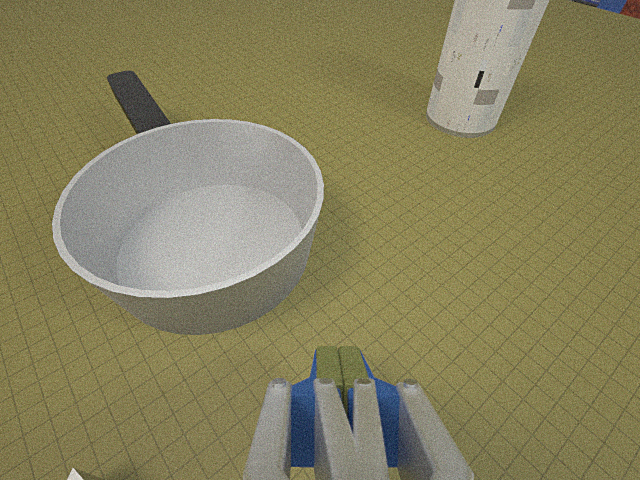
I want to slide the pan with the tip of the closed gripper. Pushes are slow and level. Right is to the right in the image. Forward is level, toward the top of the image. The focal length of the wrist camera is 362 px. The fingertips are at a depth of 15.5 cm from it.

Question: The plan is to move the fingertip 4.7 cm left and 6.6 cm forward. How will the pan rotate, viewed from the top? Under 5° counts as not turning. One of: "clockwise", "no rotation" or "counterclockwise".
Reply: no rotation

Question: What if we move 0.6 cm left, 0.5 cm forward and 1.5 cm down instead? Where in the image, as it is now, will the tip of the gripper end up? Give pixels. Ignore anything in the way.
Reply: [323, 377]

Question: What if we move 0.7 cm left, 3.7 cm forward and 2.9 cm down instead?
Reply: [320, 327]

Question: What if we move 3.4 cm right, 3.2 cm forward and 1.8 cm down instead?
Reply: [399, 327]

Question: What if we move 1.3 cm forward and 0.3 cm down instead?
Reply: [336, 349]
